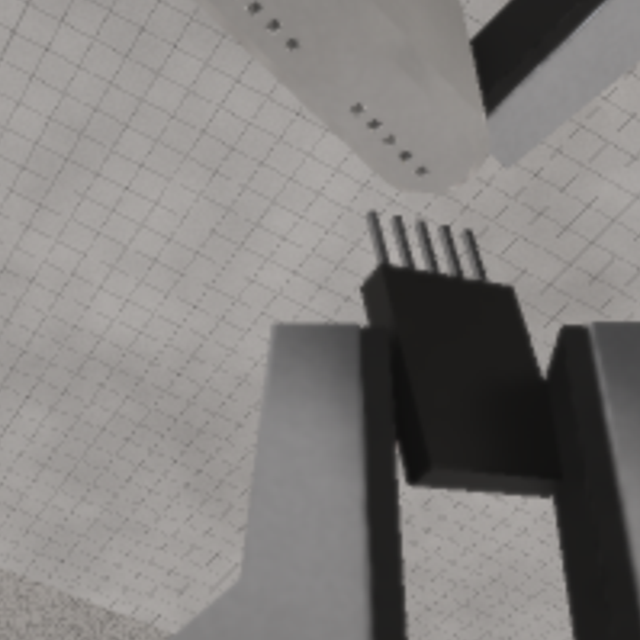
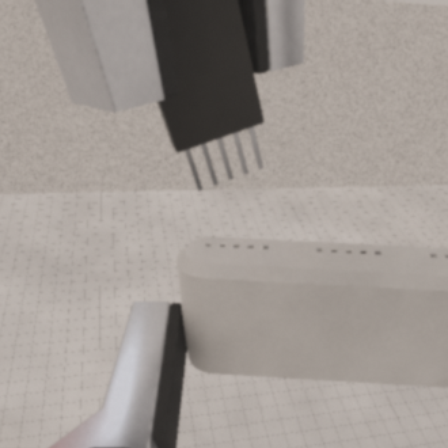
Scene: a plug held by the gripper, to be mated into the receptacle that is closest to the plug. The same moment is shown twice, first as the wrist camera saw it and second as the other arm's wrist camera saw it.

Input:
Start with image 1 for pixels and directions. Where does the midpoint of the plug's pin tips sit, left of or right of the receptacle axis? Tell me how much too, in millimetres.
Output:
1.8 mm right

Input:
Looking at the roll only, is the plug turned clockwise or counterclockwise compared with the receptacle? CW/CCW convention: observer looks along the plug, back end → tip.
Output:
counterclockwise

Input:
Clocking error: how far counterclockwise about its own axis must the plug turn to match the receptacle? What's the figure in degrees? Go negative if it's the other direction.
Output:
-24

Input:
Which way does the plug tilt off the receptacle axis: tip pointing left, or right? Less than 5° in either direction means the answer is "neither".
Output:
left

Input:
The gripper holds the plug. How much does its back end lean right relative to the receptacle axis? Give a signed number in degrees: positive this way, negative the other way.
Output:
6

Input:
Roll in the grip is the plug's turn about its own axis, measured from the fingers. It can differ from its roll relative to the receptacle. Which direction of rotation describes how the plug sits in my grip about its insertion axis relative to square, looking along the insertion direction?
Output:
Clockwise

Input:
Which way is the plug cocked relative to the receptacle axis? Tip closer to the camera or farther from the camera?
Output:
closer

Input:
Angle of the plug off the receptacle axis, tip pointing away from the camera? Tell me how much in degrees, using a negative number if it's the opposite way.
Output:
-12

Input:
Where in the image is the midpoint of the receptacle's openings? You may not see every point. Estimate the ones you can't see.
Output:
[390, 141]

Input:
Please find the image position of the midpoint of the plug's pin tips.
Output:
[419, 222]

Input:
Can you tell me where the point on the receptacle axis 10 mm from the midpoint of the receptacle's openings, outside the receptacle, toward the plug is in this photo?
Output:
[398, 206]

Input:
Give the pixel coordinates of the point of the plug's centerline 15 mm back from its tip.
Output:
[458, 361]

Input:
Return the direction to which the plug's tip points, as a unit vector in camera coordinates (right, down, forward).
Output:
[-0.14, -0.83, 0.55]

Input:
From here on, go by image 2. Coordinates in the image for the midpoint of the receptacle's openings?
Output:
[236, 245]

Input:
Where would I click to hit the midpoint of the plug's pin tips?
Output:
[230, 178]

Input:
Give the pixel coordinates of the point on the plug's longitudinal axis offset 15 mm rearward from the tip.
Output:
[202, 77]

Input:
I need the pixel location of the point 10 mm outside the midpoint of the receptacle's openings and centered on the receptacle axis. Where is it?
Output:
[234, 193]

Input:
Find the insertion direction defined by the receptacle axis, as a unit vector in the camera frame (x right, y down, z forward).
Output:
[-0.02, 0.74, 0.67]

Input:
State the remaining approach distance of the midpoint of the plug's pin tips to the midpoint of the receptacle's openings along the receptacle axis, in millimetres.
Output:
13.5 mm

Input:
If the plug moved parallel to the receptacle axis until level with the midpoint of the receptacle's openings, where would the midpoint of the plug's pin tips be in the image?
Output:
[233, 251]

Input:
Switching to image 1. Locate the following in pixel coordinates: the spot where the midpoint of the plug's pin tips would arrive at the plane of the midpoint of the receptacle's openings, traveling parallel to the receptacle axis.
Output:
[407, 132]

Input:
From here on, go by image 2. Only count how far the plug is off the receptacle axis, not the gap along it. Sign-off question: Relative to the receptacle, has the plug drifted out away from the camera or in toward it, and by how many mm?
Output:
In toward the camera, 1.8 mm
